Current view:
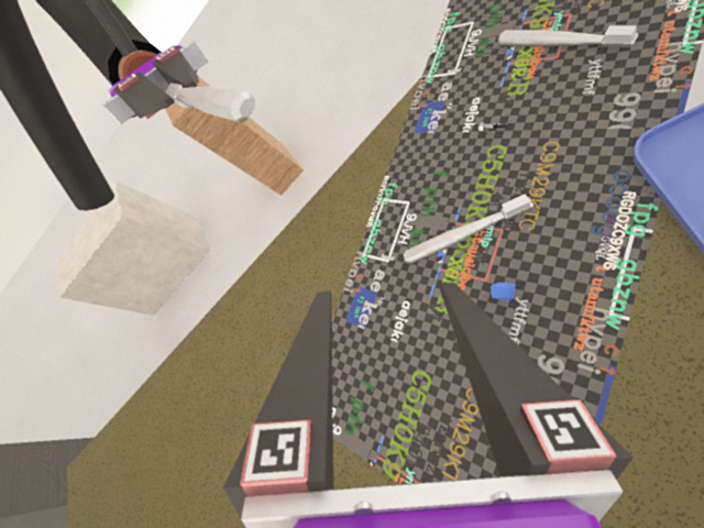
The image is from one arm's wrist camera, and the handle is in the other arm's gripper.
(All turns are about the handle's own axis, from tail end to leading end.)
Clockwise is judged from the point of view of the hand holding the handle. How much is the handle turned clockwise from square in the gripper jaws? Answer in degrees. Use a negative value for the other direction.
19
